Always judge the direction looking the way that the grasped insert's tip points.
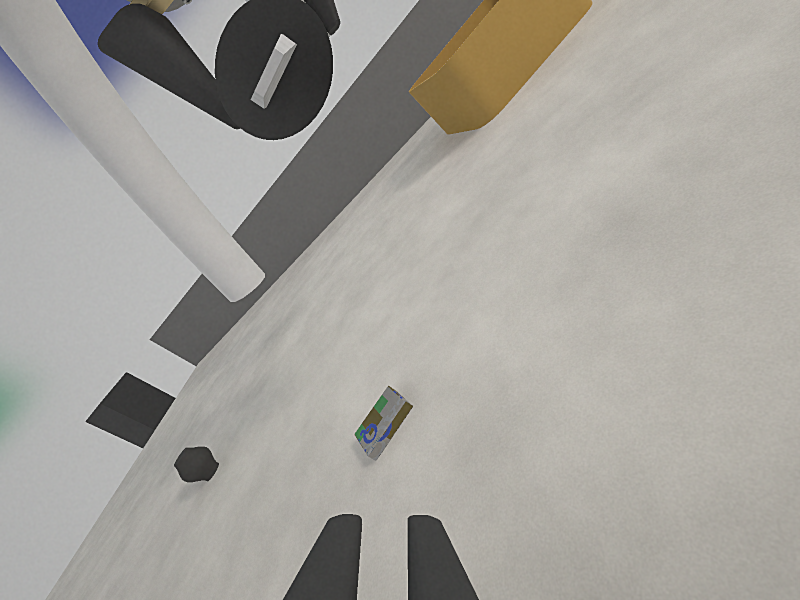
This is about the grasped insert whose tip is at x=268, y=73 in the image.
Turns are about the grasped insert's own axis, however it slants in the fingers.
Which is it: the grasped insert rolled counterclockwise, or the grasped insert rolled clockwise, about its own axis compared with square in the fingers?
clockwise
